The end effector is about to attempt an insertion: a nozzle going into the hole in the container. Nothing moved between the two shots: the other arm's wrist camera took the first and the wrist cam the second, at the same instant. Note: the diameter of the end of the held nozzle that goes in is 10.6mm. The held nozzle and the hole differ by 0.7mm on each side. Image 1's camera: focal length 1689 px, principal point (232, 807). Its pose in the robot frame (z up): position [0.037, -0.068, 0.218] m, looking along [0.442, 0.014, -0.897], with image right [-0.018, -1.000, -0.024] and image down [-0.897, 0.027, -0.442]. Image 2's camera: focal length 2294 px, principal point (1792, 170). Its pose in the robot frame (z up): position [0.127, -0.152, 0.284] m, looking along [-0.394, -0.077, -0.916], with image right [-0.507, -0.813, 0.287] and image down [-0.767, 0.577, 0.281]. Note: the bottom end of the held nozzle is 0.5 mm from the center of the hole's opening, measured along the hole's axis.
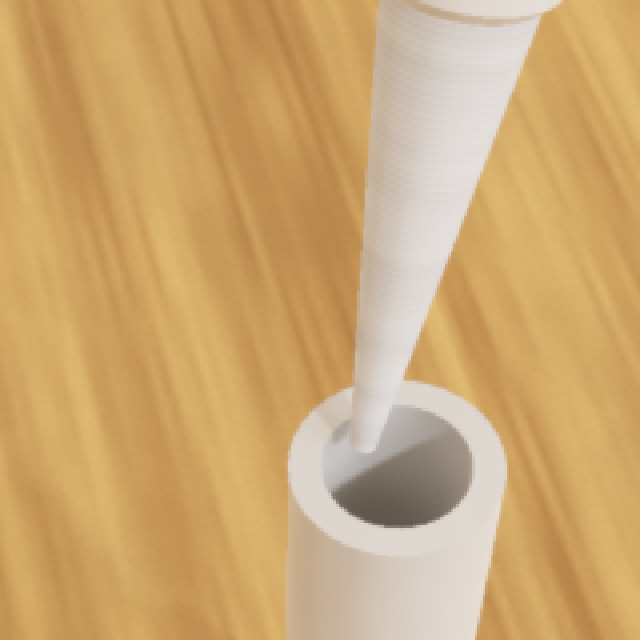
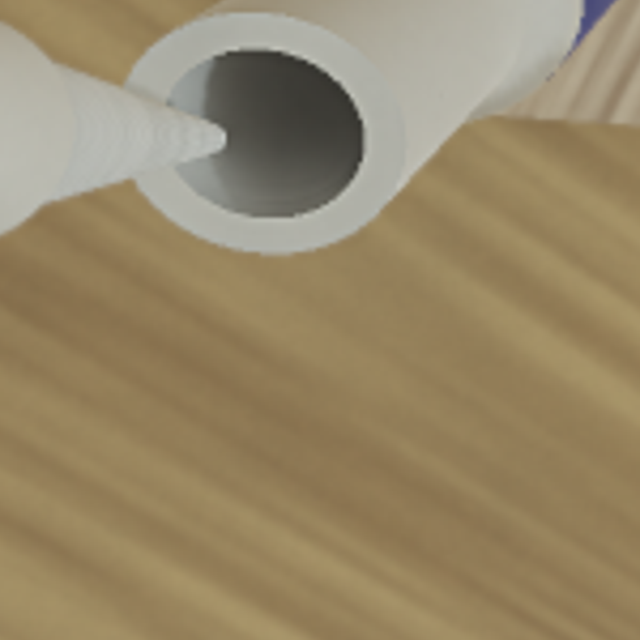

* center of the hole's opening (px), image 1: (397, 465)
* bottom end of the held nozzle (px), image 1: (362, 444)
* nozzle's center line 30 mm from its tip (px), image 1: (443, 76)
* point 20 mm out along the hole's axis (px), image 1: (415, 282)
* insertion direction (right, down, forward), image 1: [0.02, 0.44, 0.90]
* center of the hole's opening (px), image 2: (264, 134)
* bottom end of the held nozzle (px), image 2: (208, 138)
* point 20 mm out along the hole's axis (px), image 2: (157, 222)
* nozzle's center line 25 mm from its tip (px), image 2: (37, 131)
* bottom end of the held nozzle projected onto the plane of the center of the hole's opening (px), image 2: (210, 136)
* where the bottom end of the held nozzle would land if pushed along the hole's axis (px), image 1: (362, 448)

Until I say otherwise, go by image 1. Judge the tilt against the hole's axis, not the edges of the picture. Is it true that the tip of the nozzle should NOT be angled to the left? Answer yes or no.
yes

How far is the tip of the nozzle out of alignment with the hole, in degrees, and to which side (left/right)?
6.6 degrees, left

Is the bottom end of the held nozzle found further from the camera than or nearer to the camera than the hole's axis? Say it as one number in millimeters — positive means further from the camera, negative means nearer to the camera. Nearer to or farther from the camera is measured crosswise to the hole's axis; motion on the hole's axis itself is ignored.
1.5

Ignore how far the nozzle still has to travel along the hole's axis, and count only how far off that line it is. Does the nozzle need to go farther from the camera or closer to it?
Closer to the camera, by 1.5 mm.

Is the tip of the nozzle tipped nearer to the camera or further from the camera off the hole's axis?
nearer
